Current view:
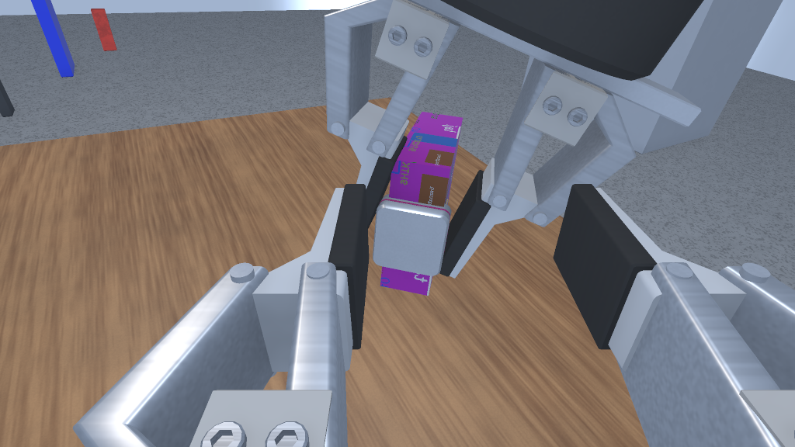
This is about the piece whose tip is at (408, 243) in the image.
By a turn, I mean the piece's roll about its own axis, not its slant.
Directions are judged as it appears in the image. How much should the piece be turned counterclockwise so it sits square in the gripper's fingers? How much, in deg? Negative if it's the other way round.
-16
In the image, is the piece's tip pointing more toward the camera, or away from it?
Toward
